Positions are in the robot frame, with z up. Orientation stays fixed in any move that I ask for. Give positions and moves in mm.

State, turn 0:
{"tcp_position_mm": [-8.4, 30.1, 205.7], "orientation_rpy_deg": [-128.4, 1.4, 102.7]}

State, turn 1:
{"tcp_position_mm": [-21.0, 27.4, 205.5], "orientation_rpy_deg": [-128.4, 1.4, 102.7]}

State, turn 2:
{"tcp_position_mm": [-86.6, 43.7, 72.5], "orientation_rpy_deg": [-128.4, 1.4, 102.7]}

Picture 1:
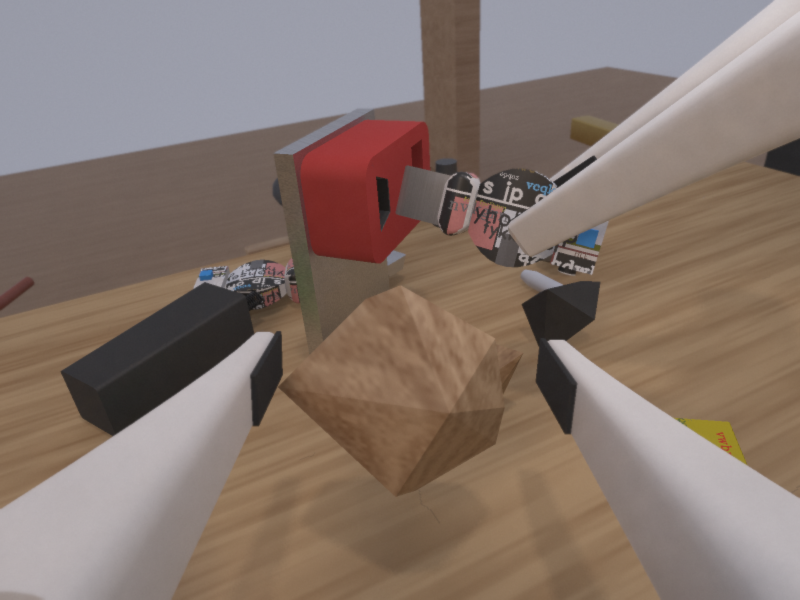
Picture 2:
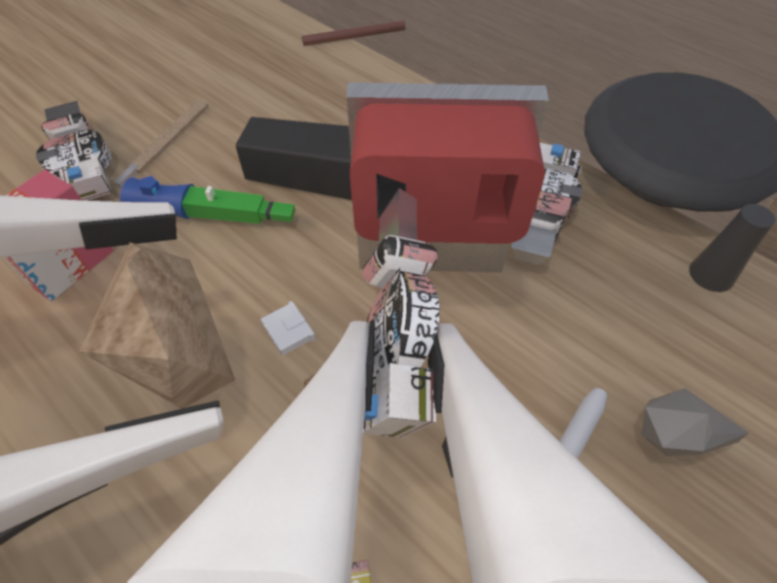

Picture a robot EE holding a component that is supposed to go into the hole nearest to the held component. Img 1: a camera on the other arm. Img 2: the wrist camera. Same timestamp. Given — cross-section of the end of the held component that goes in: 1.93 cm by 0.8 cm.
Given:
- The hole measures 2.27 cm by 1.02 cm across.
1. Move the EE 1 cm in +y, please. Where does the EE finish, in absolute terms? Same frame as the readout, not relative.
[-86.6, 53.7, 72.5]
